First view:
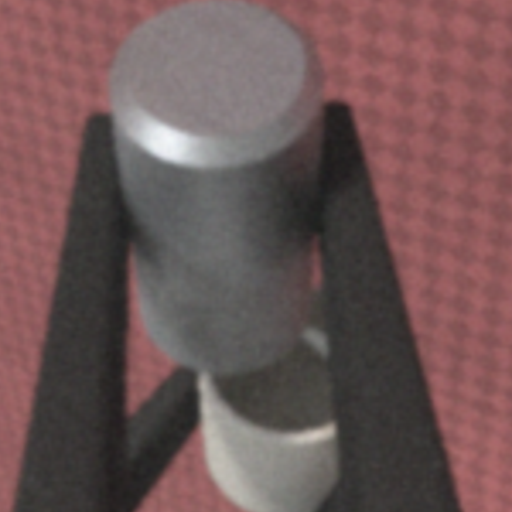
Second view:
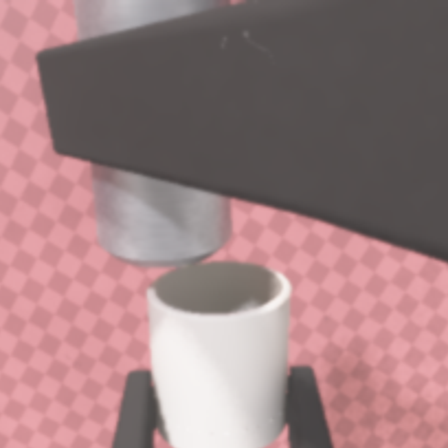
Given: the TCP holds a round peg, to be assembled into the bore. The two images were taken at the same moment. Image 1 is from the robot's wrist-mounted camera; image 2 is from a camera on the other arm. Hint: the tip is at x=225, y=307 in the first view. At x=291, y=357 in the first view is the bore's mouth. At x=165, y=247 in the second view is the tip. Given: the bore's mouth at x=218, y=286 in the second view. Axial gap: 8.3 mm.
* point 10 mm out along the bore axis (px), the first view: x=292, y=319
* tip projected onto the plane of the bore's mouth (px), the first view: x=226, y=338
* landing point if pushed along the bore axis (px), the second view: x=168, y=295

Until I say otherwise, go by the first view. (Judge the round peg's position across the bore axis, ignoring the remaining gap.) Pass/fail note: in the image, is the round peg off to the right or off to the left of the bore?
Off to the left

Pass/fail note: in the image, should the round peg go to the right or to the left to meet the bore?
To the right
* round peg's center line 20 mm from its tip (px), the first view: x=221, y=218
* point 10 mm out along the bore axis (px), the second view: x=217, y=228
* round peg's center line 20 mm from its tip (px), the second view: x=158, y=115

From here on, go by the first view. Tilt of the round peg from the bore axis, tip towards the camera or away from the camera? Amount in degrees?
0°

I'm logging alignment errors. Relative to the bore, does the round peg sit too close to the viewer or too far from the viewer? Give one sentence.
It sits too far from the viewer.

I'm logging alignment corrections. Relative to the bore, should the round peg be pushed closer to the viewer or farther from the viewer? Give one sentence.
It should be pushed closer to the viewer.
